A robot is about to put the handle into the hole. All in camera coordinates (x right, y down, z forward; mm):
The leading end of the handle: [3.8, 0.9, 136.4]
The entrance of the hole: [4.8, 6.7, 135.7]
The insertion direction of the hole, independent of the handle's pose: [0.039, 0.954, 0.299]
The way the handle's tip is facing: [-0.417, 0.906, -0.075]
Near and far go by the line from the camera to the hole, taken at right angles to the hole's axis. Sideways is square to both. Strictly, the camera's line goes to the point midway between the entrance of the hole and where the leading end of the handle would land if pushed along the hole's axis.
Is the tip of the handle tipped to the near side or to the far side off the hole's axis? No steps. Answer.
Near side
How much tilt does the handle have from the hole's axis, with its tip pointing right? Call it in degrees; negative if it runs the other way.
-26
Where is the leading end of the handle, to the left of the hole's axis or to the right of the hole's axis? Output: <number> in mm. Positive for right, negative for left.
-1
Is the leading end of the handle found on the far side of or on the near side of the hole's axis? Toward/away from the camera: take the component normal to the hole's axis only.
Far side
